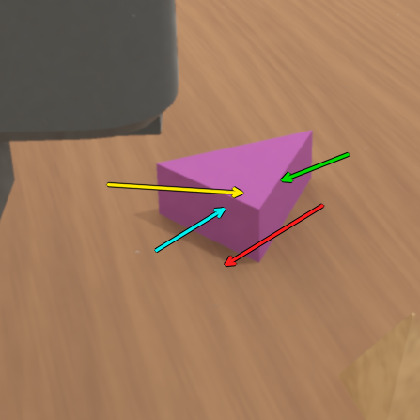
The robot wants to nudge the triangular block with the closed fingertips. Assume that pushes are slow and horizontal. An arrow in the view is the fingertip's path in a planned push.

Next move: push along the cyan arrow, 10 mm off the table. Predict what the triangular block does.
It slides along with almost no turn.
